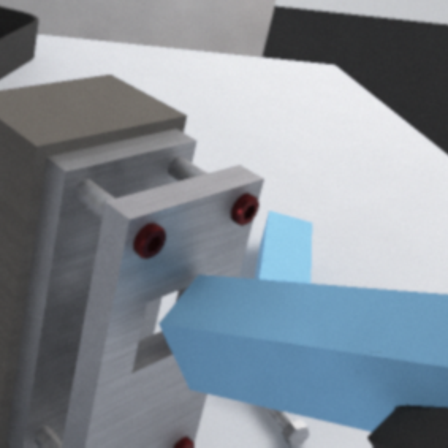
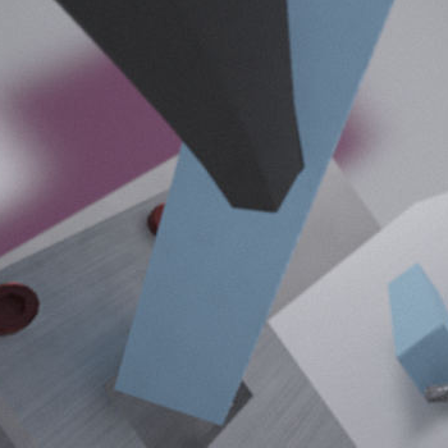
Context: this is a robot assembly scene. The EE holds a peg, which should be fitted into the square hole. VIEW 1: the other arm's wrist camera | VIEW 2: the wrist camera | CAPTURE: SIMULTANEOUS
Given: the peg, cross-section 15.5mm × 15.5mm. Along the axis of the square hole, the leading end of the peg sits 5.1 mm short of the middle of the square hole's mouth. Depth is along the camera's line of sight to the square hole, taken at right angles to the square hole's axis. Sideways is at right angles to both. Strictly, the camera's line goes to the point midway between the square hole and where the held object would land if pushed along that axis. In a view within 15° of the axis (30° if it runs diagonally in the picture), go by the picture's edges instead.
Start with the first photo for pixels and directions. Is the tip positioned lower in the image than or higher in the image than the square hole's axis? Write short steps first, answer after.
Tip at (191, 330), square hole at (170, 325)
Gap along the axis ≈ 5.1 mm
Pushed straight in, it lands at (173, 314)
Its miss has a component of 10.3 px up in the image
Scale that way ≈ 4.89 px/mm
Offset = 10.3 / 4.89 = 2.1 mm
So: higher
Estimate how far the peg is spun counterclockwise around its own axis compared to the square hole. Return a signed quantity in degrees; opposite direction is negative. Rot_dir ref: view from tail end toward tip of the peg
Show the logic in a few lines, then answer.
Across its tip, its midline runs from (177, 300) to (204, 359)
Matched to the square hole, that would run from (184, 295) to (198, 365)
So it's rolled about 19° counterclockwise
So: 19
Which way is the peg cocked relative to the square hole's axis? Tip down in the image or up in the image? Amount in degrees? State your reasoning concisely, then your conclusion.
Tip at (191, 330)
30 mm back along its center line: (337, 352)
If it were straight, that would be at (323, 442)
The difference has a component of 76.4 px up in the image
At about 5.97 px/mm, that's 76.4 / 5.97 = 12.8 mm
Its tail end leans asin(12.8 / 30) = 25° that way, so its tip points down in the image
So: 25° down
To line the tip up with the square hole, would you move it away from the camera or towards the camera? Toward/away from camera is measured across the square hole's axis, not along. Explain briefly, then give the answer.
The first photo: tip at (191, 330), square hole at (170, 325)
The second photo: tip at (191, 367), square hole at (185, 391)
Let g be the gap along the axis, d the offset away from the first photo's camera, and s the offset downward in the first photo
s ≈ -2.1 mm
In the first photo it looks 3.6 mm out along the axis: 0.88 g + 0.47 d = 3.6
In the second photo it looks 1.8 mm out along the axis: 0.48 g + 0.79 d - 0.38 s = 1.8
Solving: g = 5.1 mm, d = -1.8 mm
So: away
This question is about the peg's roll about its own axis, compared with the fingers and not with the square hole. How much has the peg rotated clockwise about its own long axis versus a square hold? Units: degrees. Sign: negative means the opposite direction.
-2
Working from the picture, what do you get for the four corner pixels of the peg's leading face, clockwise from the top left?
(195, 279), (221, 336), (187, 383), (159, 323)
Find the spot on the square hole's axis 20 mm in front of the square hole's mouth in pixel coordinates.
(247, 392)
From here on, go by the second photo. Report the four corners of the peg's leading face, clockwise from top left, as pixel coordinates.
(168, 320), (250, 349), (217, 422), (121, 390)
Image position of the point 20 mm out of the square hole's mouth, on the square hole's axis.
(256, 356)
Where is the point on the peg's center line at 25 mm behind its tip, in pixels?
(235, 240)
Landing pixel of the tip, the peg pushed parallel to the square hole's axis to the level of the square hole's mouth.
(175, 376)
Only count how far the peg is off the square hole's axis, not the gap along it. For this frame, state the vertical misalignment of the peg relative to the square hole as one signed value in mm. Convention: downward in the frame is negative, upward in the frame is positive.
+2.7 mm
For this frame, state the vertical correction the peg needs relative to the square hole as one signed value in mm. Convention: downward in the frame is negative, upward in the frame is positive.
-2.7 mm
